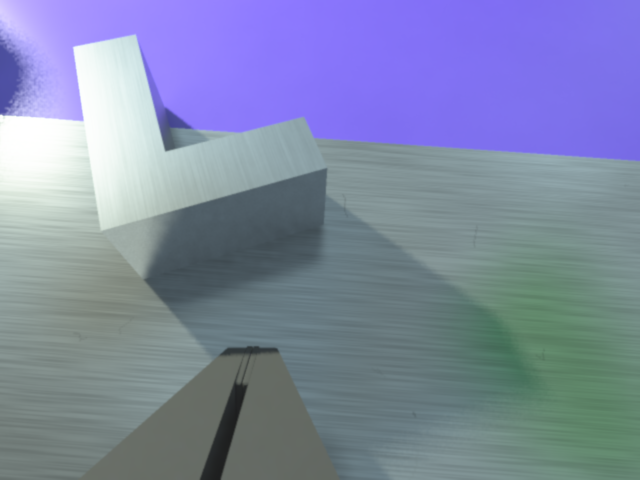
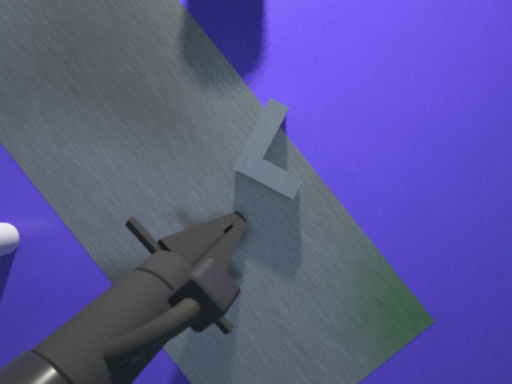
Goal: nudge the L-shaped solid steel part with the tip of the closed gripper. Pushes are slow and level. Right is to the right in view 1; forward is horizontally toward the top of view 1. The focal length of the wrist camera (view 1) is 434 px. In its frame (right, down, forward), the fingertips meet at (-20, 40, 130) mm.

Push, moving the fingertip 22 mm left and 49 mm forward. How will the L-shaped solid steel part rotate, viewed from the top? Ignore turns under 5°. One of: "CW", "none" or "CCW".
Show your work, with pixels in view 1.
The push goes from (253, 372) to (201, 228).
In view 1, it goes mostly up.
The center of mass is at (179, 167). Projected to the push's height, it's at (187, 185).
The push's line passes through the center of mass.
Pushing up, through the center of mass, slides it with almost no turn.
Answer: none
